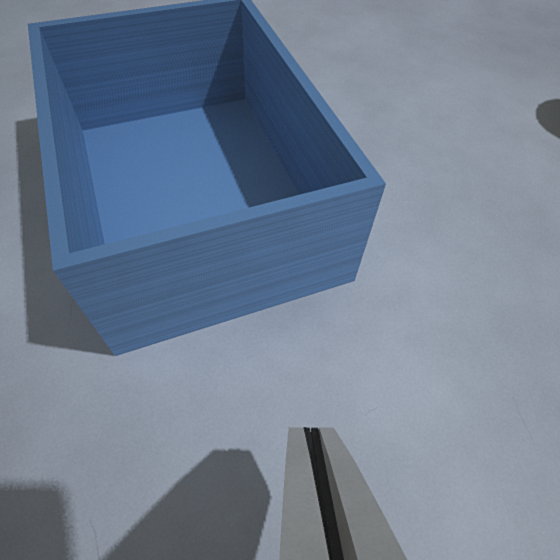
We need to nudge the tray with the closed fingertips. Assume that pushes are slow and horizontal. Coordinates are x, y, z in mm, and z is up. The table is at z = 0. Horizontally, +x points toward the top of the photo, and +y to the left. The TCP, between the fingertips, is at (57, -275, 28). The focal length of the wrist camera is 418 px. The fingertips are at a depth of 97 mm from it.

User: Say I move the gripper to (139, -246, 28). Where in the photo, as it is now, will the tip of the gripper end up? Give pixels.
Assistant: (214, 199)

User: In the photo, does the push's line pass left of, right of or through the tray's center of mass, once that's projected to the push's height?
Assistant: Through it

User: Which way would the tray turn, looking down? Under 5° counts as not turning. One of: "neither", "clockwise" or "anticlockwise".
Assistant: neither

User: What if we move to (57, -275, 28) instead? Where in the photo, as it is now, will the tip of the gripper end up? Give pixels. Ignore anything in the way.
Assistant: (309, 456)
